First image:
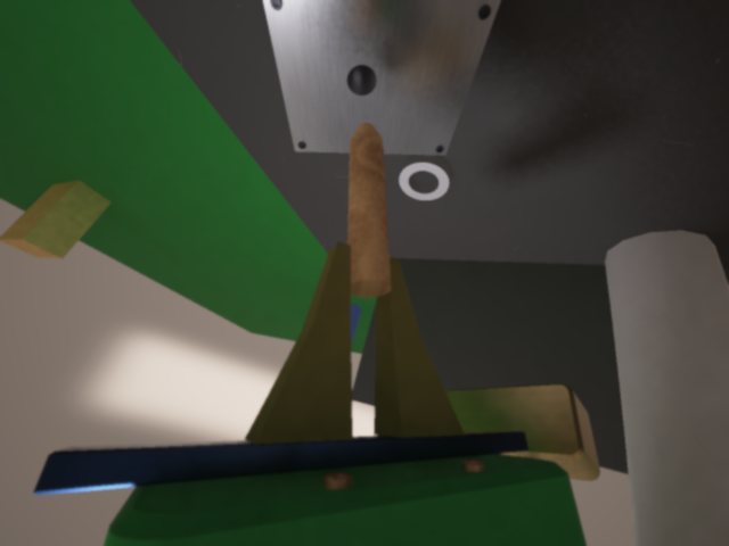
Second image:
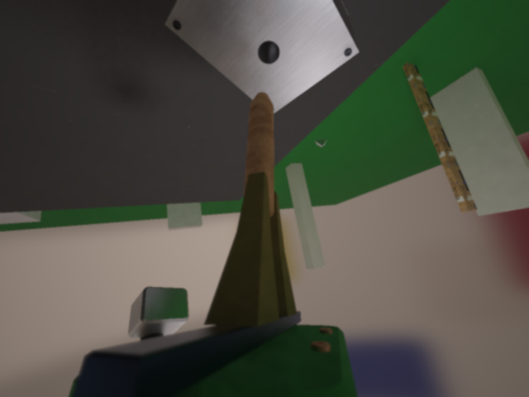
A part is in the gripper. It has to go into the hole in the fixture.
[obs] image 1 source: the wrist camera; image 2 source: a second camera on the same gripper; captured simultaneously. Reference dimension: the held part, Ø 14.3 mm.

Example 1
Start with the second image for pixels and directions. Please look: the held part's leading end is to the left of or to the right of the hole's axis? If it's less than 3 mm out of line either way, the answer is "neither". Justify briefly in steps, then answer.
Tip at (262, 97), hole at (268, 52)
Gap along the axis ≈ 43.2 mm
Pushed straight in, it lands at (263, 54)
Its miss has a component of 5.3 px to the left
Scale that way ≈ 1.43 px/mm
Offset = 5.3 / 1.43 = 3.7 mm
So: left
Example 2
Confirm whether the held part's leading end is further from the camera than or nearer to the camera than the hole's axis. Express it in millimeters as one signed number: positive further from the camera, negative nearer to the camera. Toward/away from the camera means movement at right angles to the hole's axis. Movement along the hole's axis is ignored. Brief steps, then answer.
The second image: tip at (262, 97), hole at (268, 52)
The first image: tip at (366, 130), hole at (361, 81)
Let g be the gap along the axis, d the offset away from the second image's camera, and s the offset to the right in the second image
s ≈ -3.7 mm
In the second image it looks 22.7 mm out along the axis: 0.5 g + 0.87 d + 0.02 s = 22.7
In the first image it looks 18.4 mm out along the axis: 0.5 g - 0.63 d + 0.59 s = 18.4
Solving: g = 43.0 mm, d = 1.5 mm
So: 1.5
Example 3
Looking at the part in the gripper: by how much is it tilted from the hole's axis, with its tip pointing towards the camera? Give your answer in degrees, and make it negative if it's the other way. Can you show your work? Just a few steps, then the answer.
If it were straight, the part would be seen about 39° from end-on
It's seen about 39° from end-on
Its tail end leans 39 - 39 = 0°
So: 0
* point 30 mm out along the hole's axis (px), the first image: (362, 118)
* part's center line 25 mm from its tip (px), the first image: (366, 172)
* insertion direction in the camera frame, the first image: [-0.01, -0.89, 0.45]
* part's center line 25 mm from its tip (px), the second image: (261, 128)
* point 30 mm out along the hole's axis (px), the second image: (268, 81)
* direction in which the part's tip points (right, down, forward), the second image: [0.02, -0.90, 0.43]
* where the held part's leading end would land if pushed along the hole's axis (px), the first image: (365, 73)
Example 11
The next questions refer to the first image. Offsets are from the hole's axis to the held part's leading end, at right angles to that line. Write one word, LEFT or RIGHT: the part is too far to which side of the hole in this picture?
RIGHT
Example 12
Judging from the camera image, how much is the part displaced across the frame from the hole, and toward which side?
1.8 mm toward the right
